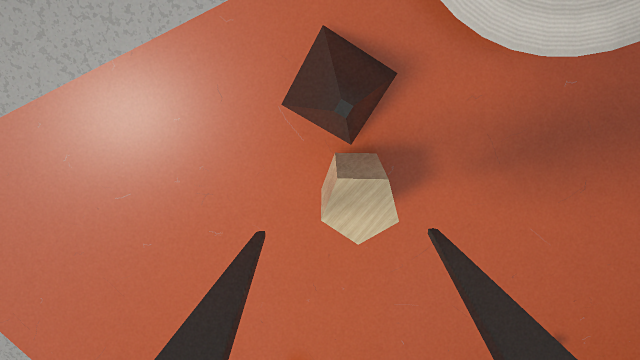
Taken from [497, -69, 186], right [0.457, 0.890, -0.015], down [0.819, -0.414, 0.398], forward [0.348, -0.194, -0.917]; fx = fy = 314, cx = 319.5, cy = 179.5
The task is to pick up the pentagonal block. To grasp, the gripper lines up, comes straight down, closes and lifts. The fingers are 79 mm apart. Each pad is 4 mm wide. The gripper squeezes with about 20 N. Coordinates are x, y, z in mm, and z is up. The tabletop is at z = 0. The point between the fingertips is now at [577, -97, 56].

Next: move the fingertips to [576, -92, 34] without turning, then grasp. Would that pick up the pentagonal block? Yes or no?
Yes

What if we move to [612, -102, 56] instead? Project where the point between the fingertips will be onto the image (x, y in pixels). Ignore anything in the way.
[366, 286]

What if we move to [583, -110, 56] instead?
[328, 250]

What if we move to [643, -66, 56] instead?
[451, 302]

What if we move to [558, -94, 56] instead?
[334, 198]

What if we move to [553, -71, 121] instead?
[416, 261]

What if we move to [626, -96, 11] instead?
[374, 249]
